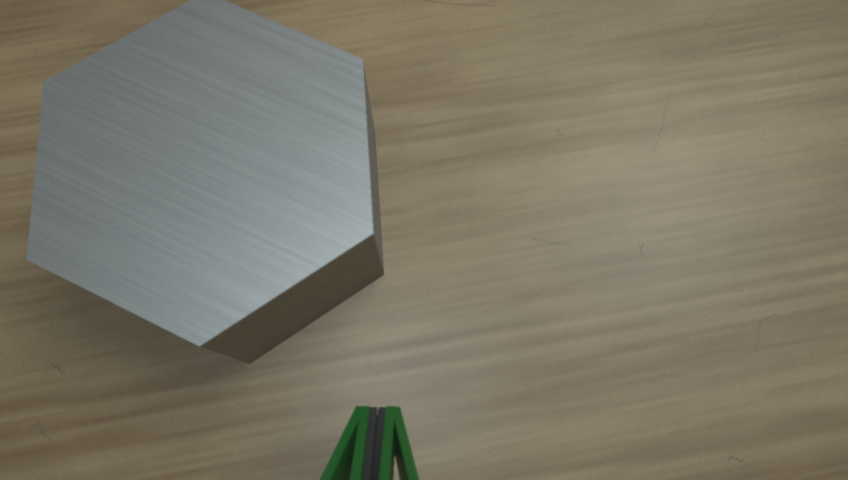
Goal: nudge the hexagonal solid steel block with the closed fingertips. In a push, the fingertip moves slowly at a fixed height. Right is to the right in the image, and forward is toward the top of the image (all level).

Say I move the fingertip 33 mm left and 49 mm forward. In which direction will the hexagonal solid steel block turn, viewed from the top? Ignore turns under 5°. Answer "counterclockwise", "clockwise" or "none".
none
